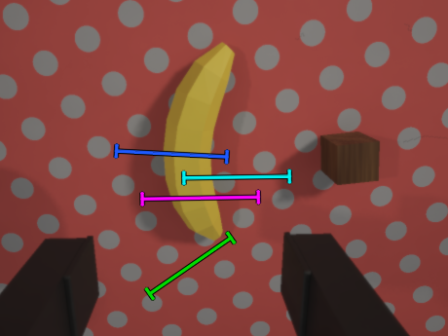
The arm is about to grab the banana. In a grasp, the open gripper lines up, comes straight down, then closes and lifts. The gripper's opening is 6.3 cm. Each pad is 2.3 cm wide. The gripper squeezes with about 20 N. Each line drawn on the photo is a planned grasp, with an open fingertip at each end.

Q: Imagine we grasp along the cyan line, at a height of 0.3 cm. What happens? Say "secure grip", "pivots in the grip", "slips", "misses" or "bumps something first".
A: bumps something first
